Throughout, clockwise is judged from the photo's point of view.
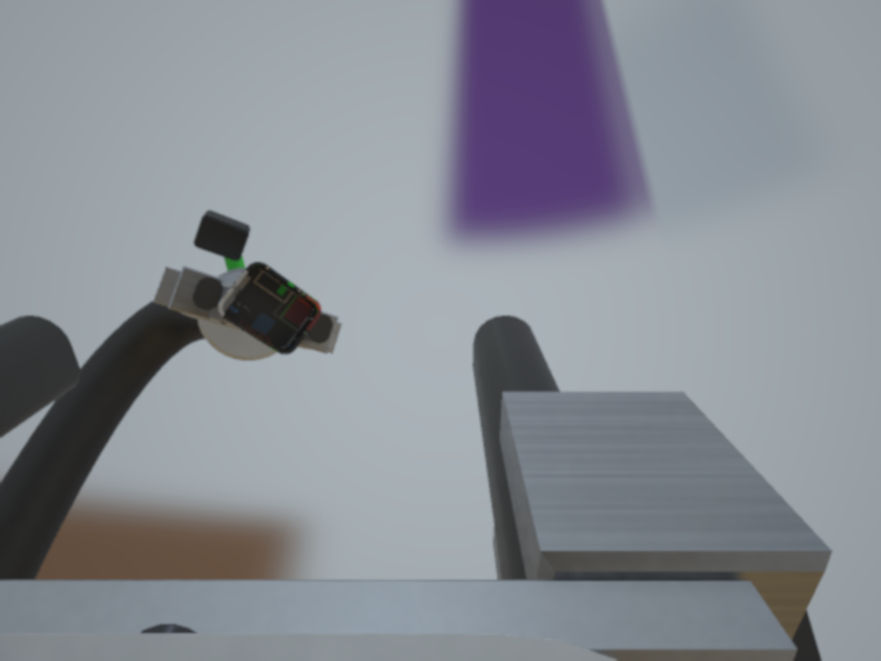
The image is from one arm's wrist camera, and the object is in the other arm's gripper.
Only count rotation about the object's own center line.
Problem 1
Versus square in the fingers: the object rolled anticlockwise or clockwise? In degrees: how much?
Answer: clockwise, 17°
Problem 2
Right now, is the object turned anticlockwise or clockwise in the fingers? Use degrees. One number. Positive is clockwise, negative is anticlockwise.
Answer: 17
